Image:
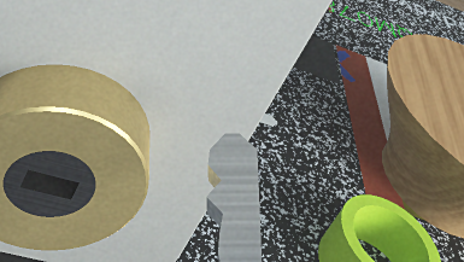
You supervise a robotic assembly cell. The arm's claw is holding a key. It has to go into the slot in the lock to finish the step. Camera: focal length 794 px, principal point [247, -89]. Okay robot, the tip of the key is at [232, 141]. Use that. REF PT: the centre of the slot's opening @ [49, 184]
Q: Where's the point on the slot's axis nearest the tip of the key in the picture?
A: [48, 195]

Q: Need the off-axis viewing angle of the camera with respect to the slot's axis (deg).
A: 47 degrees

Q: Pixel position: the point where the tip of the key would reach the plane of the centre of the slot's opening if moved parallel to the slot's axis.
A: [231, 131]

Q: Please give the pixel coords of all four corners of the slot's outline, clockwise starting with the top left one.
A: [28, 169], [79, 182], [71, 199], [20, 187]

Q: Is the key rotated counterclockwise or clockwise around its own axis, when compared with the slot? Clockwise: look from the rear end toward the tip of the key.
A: Counterclockwise

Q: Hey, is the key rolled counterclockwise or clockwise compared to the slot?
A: Counterclockwise

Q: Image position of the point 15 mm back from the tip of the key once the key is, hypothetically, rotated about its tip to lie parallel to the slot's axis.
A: [242, 233]

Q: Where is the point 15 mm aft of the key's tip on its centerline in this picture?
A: [232, 231]

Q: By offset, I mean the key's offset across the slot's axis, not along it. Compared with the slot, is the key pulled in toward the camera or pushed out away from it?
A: Pulled in

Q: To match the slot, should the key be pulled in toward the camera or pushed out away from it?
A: Pushed out

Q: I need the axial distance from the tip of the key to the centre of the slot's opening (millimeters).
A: 1.9 mm

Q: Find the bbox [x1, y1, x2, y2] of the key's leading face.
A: [224, 133, 239, 149]

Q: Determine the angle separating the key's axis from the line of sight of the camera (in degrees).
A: 42 degrees

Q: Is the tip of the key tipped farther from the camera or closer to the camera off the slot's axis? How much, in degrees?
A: Farther, 1 degree
